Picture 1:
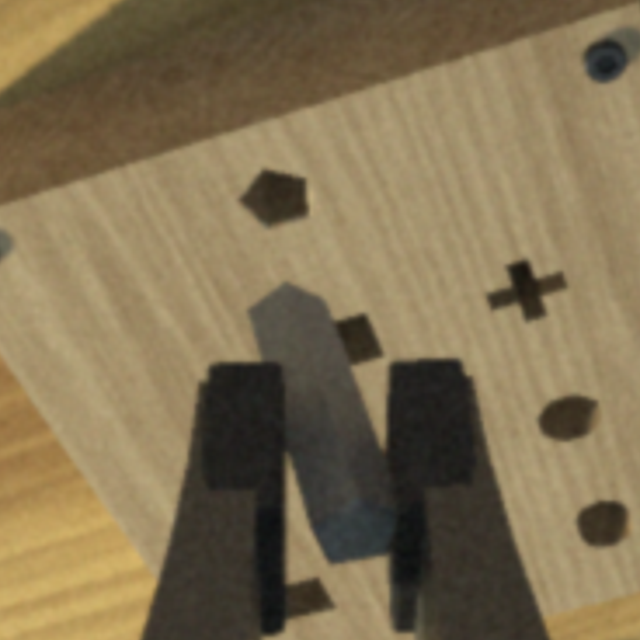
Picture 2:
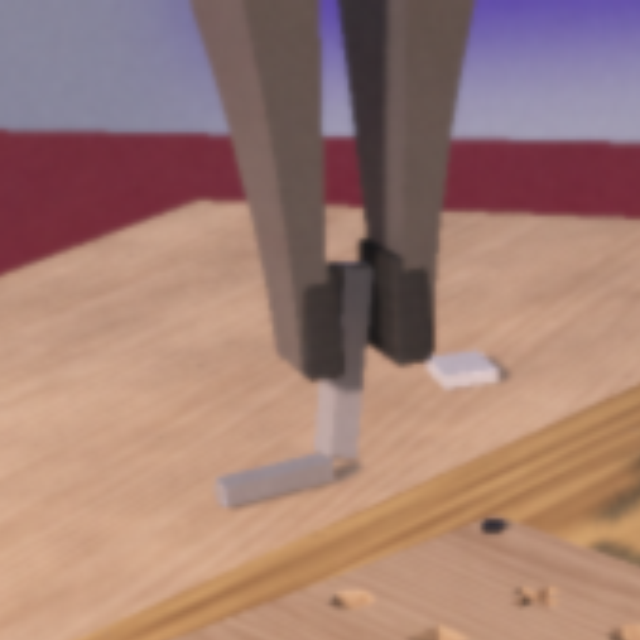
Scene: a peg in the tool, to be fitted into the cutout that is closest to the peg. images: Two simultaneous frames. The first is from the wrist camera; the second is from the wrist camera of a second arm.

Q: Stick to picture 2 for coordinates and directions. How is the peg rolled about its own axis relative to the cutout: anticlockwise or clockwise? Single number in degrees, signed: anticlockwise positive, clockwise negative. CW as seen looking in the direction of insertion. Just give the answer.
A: -19

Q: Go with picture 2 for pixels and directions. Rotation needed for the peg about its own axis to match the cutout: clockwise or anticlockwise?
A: Anticlockwise

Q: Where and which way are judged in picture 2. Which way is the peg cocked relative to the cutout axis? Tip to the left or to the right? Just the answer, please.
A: Left

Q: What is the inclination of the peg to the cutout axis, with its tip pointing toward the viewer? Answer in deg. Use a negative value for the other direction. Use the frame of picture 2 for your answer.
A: 8

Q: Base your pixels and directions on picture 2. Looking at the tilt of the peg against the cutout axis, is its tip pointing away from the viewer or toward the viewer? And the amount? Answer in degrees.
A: Toward, 8°

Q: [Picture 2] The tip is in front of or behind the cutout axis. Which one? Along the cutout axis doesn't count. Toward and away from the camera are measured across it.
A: Behind

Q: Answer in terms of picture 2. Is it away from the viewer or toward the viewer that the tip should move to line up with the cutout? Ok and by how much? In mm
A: Toward, 4.7 mm
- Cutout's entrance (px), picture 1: (277, 198)
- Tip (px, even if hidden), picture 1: (285, 312)
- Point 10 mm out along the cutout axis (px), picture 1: (276, 252)
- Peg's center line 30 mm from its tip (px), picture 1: (355, 523)
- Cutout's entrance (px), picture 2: (350, 599)
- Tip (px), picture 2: (337, 455)
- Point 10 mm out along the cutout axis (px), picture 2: (346, 548)
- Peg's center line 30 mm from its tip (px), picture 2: (352, 272)
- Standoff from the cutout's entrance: 25.3 mm
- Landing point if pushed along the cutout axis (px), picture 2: (348, 589)
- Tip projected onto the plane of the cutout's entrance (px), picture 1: (286, 166)
